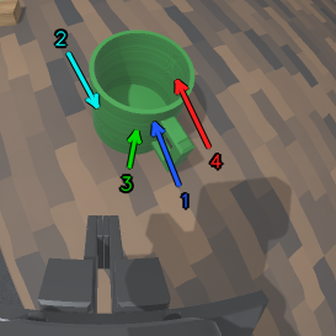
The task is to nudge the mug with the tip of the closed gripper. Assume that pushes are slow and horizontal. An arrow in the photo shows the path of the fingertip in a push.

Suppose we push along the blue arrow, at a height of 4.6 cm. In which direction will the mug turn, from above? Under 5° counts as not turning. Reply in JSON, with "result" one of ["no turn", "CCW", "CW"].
{"result": "no turn"}
